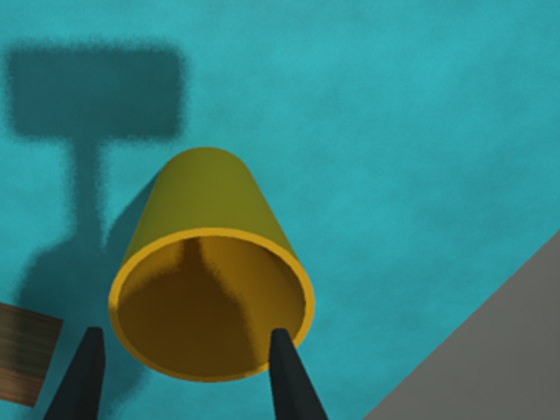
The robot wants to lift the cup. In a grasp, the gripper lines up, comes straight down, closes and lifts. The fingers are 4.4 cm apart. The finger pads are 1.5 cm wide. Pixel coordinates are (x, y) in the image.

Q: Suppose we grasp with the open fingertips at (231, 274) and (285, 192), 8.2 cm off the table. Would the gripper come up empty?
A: No
